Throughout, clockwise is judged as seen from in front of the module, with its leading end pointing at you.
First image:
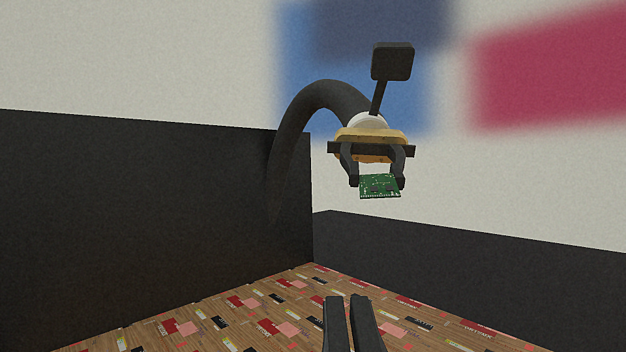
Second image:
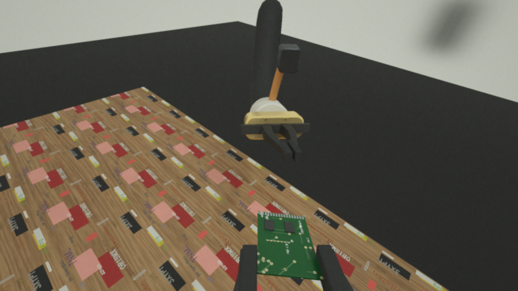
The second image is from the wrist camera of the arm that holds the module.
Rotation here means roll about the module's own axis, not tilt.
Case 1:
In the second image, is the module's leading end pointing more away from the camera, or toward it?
Away
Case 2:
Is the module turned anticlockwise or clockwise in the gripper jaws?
Anticlockwise
